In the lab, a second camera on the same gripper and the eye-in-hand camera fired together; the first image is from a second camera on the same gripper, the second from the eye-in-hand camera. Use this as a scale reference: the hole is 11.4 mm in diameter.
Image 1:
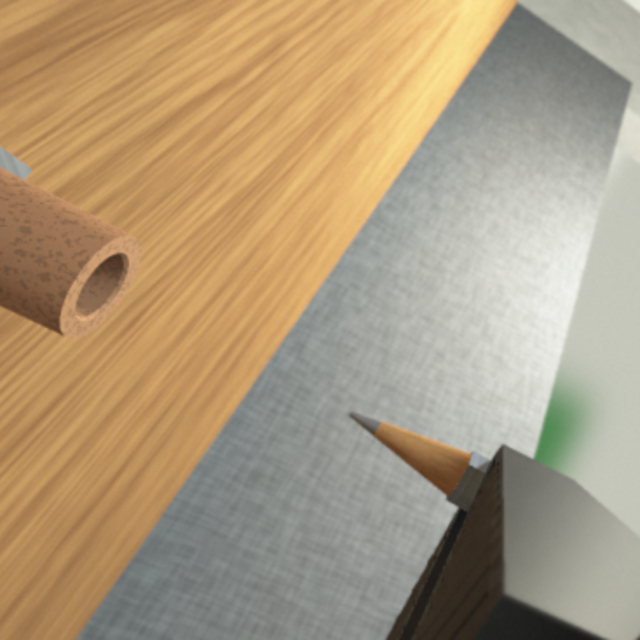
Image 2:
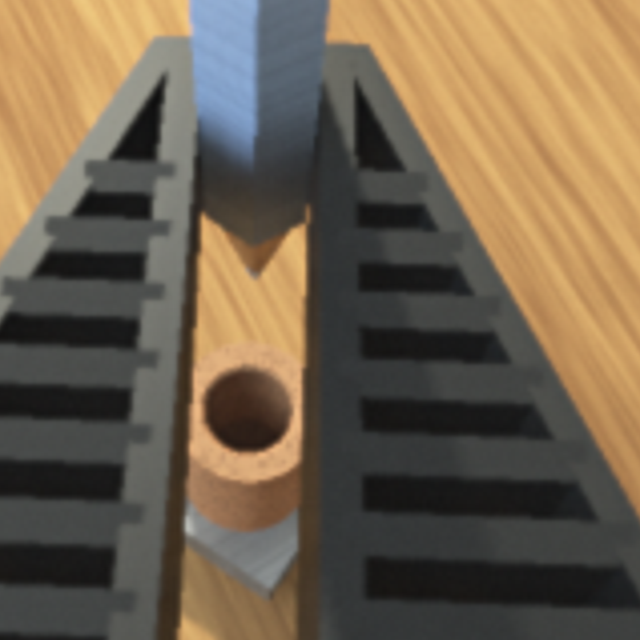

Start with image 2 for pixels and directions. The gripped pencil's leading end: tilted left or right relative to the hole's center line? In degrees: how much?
0°

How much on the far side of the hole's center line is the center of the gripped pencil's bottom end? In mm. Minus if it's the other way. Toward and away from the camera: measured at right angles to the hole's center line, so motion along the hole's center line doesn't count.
-1.1

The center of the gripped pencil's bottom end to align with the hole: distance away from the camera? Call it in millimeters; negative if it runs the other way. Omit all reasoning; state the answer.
1.1

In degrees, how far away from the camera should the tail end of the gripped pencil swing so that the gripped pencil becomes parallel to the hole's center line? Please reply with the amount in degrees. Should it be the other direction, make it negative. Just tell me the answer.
7

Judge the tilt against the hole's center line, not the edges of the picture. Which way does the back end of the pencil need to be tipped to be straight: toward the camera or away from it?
The back end needs to be tipped away from the camera.
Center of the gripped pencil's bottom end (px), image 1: (350, 413)
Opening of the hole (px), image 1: (103, 287)
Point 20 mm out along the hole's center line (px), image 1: (224, 347)
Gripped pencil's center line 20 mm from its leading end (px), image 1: (450, 469)
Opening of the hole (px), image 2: (248, 409)
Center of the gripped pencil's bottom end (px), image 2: (254, 274)
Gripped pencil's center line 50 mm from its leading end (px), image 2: (260, 38)
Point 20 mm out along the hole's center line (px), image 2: (251, 351)
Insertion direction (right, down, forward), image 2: [-0.02, 0.50, 0.86]
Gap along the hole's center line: 43.1 mm
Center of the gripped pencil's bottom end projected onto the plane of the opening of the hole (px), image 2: (248, 418)
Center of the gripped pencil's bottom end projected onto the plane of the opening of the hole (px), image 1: (98, 289)
